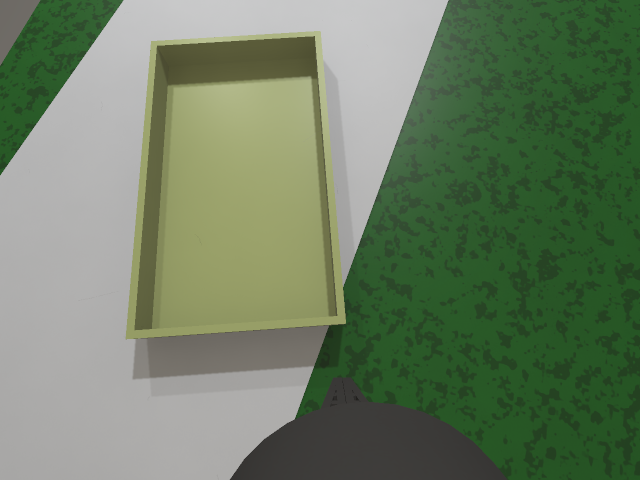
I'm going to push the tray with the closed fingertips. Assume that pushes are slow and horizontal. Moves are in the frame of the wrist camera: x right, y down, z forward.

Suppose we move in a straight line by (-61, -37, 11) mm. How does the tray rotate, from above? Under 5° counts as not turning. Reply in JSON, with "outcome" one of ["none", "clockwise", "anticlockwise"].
{"outcome": "clockwise"}

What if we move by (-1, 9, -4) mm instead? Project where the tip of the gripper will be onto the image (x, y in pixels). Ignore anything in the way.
(340, 405)

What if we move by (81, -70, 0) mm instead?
(502, 244)
